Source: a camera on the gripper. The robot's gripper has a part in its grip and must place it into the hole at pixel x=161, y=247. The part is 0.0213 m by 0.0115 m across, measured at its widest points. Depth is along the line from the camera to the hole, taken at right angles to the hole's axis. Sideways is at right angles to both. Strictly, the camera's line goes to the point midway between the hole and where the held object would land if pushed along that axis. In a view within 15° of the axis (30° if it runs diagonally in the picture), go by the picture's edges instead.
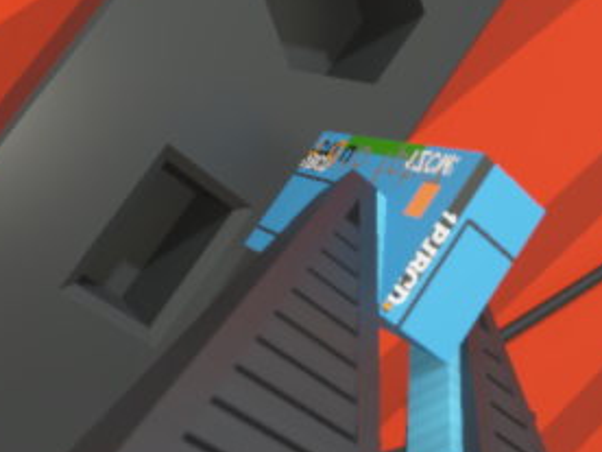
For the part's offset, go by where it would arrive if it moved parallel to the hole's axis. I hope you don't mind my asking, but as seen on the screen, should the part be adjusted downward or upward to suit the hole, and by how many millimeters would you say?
Downward, 16 mm
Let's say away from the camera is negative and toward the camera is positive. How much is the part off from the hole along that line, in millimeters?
-15 mm
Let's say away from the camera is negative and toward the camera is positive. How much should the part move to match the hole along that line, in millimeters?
+15 mm
